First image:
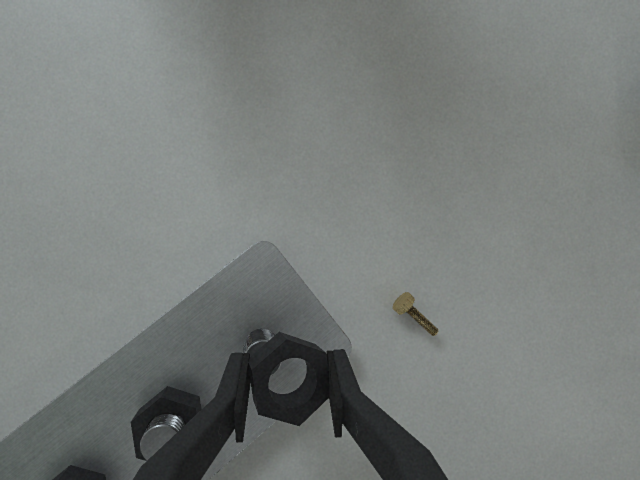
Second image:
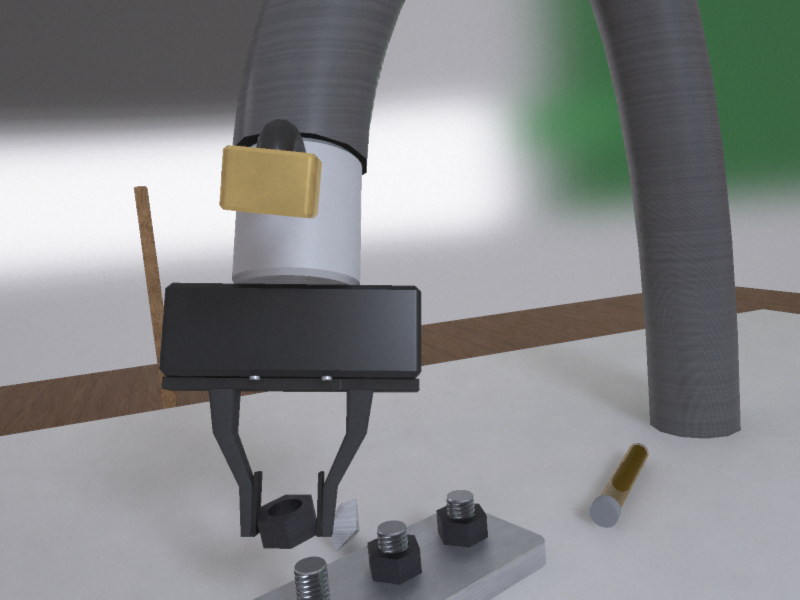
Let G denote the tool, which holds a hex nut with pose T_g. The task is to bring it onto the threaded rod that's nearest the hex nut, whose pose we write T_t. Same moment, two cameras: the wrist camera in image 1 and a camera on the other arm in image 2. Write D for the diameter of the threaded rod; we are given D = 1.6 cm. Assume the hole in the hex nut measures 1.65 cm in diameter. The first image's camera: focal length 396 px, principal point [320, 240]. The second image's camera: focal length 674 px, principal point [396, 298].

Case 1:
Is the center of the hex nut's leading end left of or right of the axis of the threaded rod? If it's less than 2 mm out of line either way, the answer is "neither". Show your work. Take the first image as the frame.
Leading end at [284, 371], threaded rod at [263, 359]
Gap along the axis ≈ 15.9 mm
Pushed straight on, it lands at [281, 359]
Its miss has a component of 17.9 px right
Scale that way ≈ 2.51 px/mm
Offset = 17.9 / 2.51 = 7.1 mm
Final answer: right
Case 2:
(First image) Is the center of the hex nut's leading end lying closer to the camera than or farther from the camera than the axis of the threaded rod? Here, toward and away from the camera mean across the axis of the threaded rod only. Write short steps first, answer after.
The first image: leading end at [284, 371], threaded rod at [263, 359]
The second image: leading end at [291, 534], threaded rod at [310, 564]
Let g be the gap along the axis, d the offset away from the first image's camera, and s the offset to the right in the first image
s ≈ 7.1 mm
In the first image it looks 5.5 mm out along the axis: 0.27 g + 0.96 d - 0.07 s = 5.5
In the second image it looks 14.6 mm out along the axis: 0.88 g + 0.47 d - 0.02 s = 14.6
Solving: g = 15.8 mm, d = 1.8 mm
Final answer: farther
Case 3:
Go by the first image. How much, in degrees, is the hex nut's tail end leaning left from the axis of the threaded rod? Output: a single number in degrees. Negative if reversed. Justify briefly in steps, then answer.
Leading end at [284, 371]
10 mm back along its center line: [290, 379]
If it were straight, that would be at [287, 380]
The difference has a component of 3.2 px right
At about 2.95 px/mm, that's 3.2 / 2.95 = 1.1 mm
Its tail end leans asin(1.1 / 10) = 6° that way, so its leading end points left
Final answer: -6
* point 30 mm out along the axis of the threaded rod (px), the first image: [266, 385]
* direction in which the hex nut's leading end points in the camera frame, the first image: [-0.29, 0.03, 0.96]
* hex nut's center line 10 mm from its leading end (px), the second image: [286, 514]
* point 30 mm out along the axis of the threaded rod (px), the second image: [303, 504]
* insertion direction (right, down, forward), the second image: [0.08, 0.99, 0.14]
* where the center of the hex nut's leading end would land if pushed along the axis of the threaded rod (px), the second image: [294, 565]
